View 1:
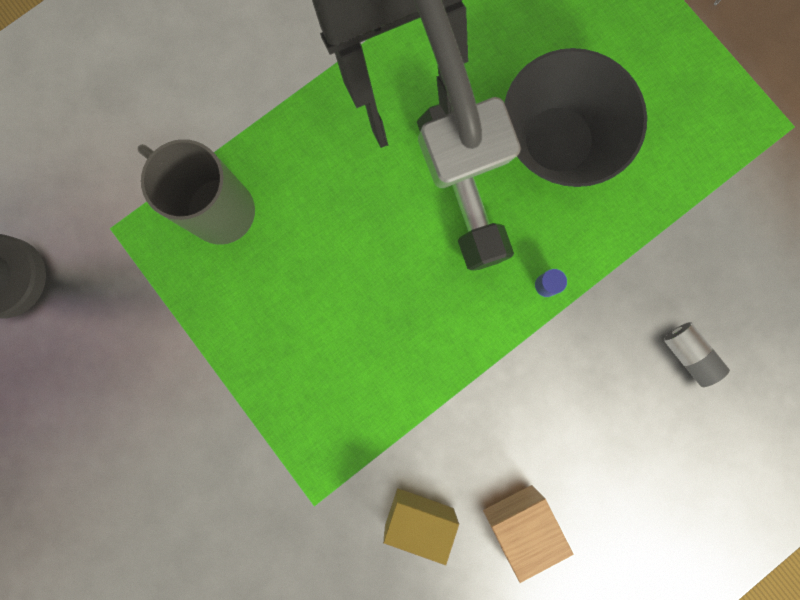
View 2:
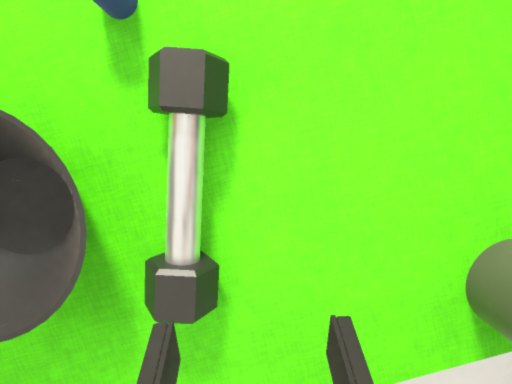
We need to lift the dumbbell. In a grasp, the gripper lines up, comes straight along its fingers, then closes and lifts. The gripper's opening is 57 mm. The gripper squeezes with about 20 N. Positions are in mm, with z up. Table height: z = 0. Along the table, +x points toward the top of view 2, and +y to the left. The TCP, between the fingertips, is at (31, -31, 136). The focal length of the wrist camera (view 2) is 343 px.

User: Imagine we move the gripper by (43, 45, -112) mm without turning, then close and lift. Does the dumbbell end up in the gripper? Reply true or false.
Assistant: true

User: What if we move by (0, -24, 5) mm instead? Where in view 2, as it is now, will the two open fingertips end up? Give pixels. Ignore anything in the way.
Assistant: (239, 347) and (394, 341)

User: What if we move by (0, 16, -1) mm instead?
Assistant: (136, 339) and (286, 333)

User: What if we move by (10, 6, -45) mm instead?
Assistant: (183, 270) and (296, 266)

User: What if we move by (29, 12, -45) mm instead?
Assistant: (169, 233) and (284, 229)
